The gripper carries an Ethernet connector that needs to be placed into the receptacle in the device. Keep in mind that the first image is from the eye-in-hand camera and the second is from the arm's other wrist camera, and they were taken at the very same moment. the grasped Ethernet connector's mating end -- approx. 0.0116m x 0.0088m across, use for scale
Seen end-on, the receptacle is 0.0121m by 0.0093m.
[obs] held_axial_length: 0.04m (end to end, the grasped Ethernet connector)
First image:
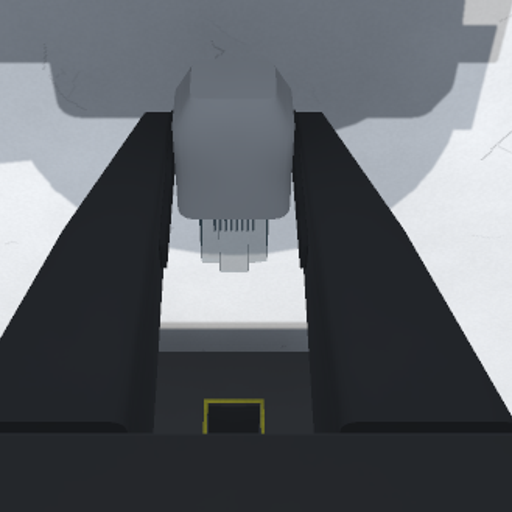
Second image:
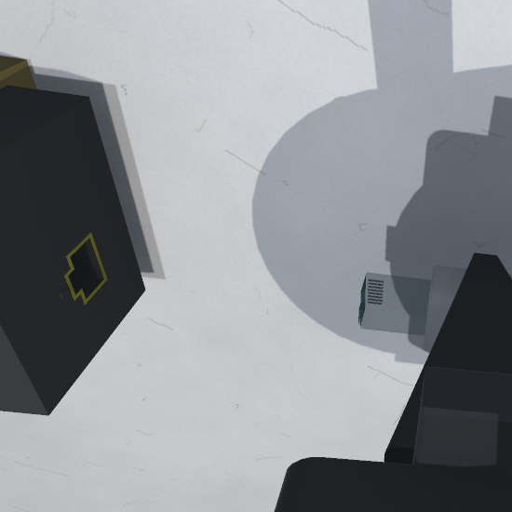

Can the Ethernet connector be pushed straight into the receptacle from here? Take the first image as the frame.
Yes. It's lined up and straight, so guide it straight in.

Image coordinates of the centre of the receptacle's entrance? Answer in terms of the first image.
(234, 418)

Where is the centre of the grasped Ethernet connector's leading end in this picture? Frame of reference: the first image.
(234, 247)

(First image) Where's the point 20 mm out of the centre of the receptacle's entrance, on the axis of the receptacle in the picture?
(234, 370)

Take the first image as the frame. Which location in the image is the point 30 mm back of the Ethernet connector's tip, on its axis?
(233, 126)

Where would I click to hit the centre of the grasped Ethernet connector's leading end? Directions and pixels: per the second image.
(363, 300)

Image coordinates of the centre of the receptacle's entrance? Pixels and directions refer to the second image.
(87, 268)

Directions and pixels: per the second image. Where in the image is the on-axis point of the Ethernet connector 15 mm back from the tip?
(427, 308)

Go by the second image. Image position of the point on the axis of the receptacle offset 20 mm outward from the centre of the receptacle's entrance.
(180, 279)

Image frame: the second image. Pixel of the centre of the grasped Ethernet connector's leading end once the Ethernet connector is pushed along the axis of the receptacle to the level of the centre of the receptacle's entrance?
(88, 268)

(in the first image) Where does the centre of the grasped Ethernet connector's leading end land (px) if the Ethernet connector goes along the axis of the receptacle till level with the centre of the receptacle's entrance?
(234, 417)
